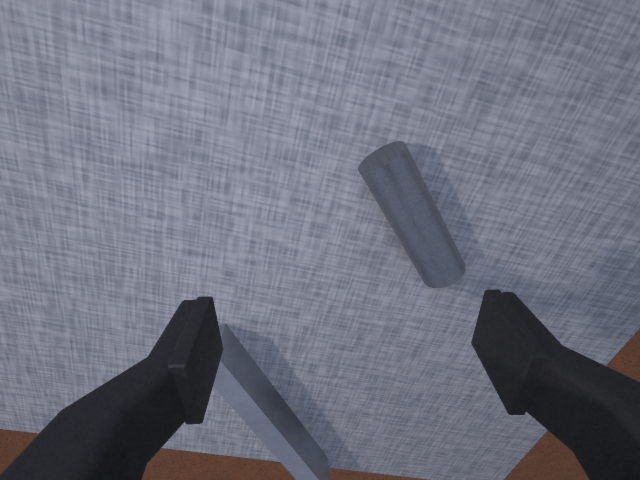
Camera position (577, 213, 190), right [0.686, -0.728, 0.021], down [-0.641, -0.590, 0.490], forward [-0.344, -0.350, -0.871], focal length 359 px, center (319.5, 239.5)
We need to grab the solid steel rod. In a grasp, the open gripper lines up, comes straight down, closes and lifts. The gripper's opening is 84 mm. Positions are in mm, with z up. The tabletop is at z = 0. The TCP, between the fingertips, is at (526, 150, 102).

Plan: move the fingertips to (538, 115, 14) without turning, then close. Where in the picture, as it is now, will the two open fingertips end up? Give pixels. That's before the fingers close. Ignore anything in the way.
(317, 234) and (466, 231)

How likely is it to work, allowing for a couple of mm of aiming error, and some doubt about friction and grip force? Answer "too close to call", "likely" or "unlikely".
too close to call

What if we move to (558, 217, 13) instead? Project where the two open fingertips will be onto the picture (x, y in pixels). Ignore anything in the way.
(180, 67) and (369, 64)

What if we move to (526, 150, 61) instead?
(241, 257) and (439, 253)
